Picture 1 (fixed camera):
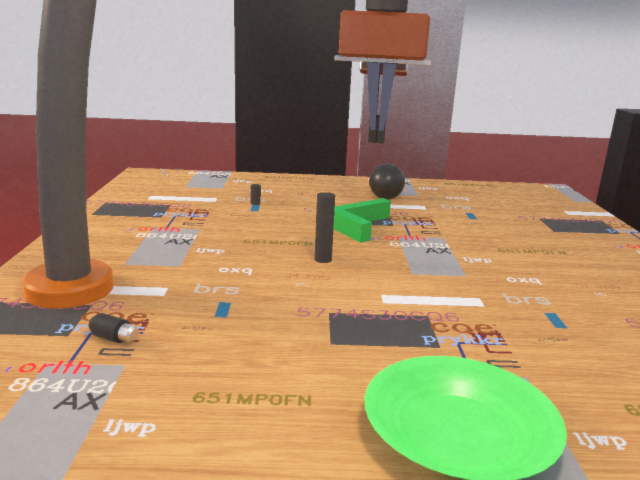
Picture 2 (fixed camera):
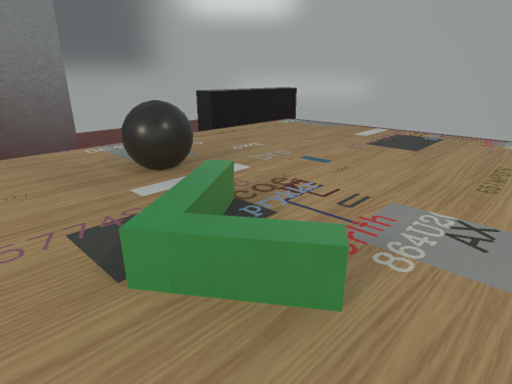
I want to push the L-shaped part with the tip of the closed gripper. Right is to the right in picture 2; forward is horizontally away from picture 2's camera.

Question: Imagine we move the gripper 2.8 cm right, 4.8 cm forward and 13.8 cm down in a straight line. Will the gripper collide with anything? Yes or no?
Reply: Yes
